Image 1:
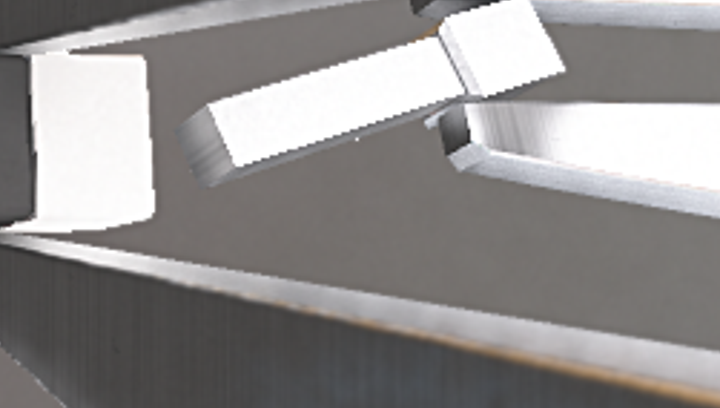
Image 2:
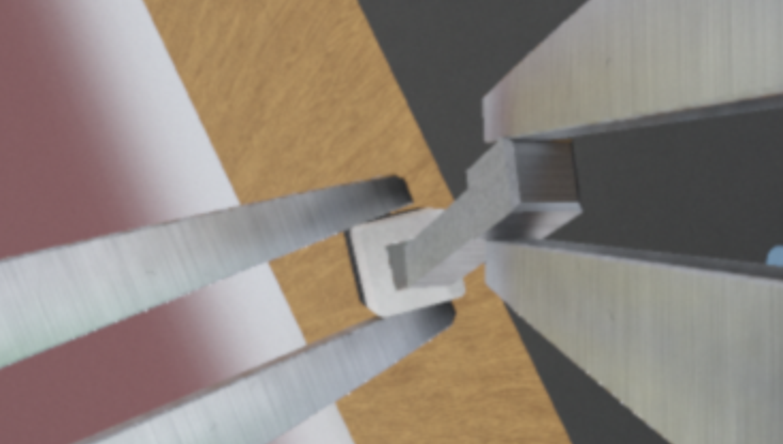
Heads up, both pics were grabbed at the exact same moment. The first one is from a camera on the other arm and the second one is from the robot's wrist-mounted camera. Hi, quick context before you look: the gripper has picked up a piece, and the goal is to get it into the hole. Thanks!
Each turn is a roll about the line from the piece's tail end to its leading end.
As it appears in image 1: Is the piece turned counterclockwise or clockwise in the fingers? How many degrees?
Counterclockwise, 1°
